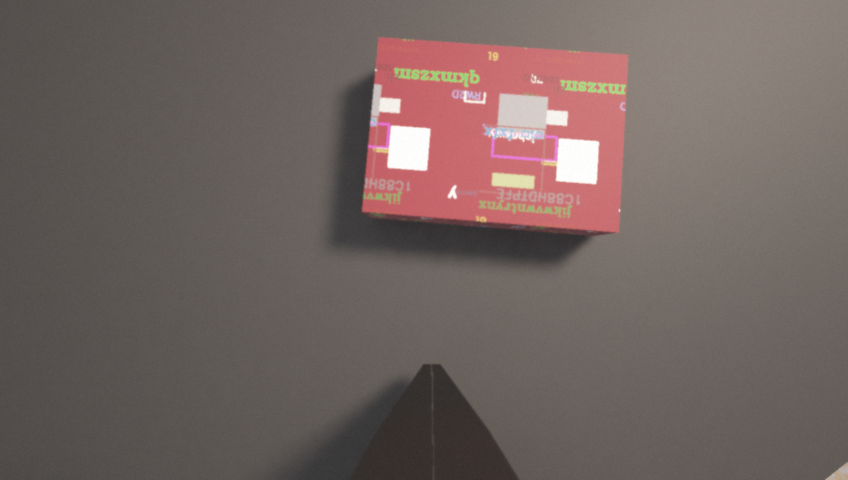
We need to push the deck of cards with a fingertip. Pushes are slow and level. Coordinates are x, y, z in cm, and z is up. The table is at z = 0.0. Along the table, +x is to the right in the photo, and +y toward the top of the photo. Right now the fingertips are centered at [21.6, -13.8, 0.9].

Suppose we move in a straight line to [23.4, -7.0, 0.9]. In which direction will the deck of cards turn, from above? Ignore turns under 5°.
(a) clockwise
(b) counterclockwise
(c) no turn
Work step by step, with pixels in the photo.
The push goes from [431, 371] to [482, 177].
In the photo, it goes mostly up.
The center of mass is at [491, 141].
The push's line passes through the center of mass.
Pushing up, through the center of mass, slides it with almost no turn.
Answer: c
